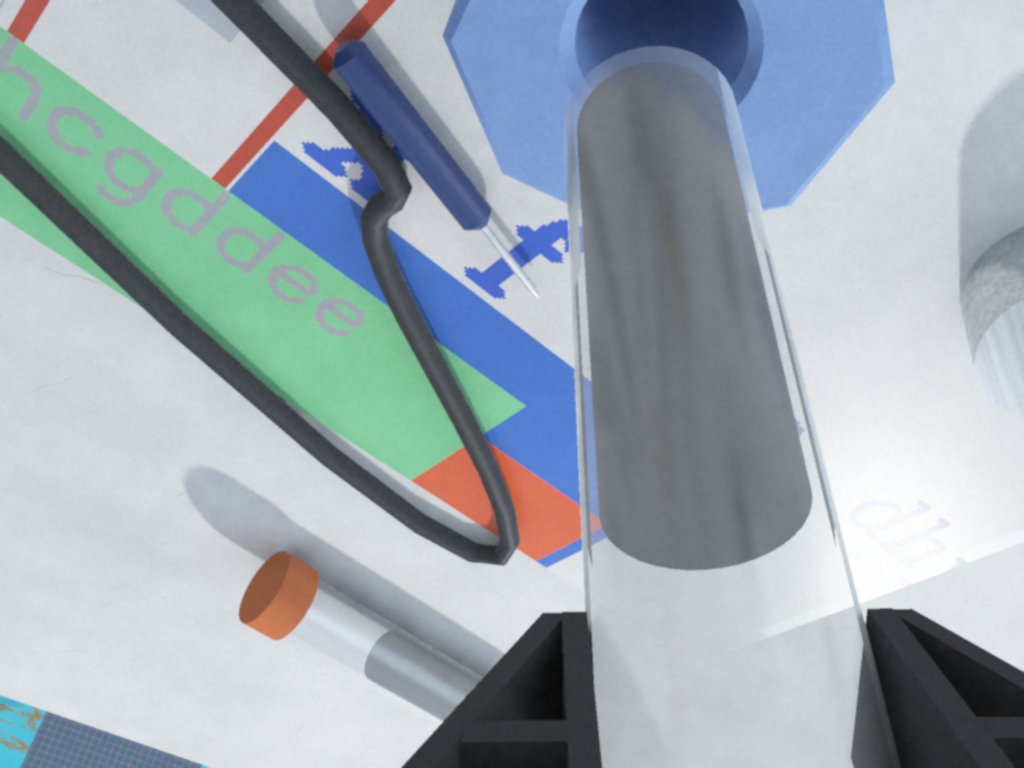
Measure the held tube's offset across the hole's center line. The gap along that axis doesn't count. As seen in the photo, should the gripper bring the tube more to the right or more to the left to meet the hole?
It should bring it more to the right.
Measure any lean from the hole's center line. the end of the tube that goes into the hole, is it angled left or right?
left
